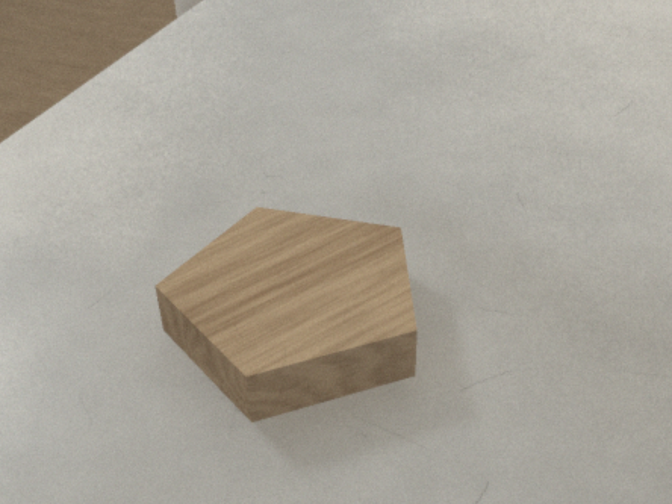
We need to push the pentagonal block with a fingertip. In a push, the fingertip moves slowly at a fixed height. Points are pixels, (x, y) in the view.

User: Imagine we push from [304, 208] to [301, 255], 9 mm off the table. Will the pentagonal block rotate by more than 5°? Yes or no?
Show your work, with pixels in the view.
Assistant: In the view, it goes mostly down.
The center of mass is at [297, 302].
The push's line passes through the center of mass.
Pushing down, through the center of mass, slides it with almost no turn.
Answer: No
